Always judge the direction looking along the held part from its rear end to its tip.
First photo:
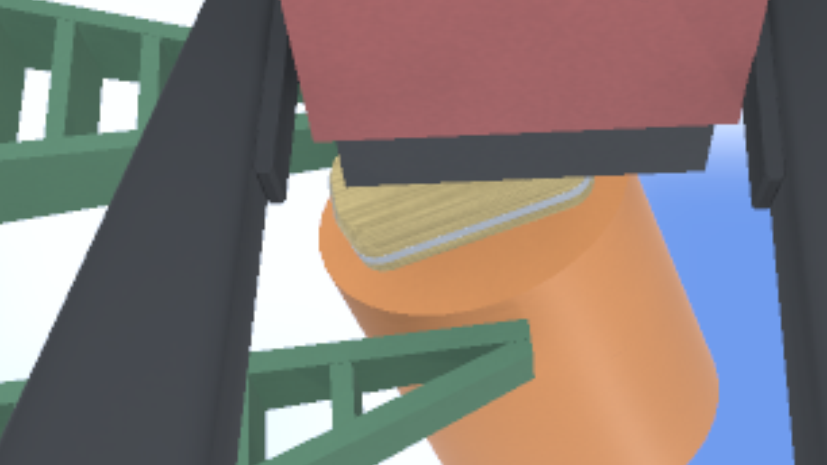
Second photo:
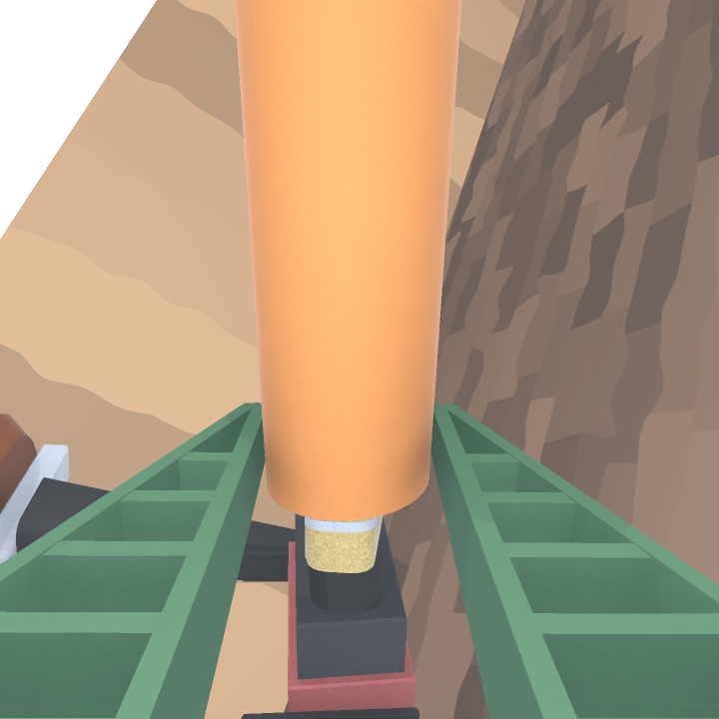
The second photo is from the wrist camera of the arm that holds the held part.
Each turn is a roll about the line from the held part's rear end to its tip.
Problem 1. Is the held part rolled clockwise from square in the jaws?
Yes
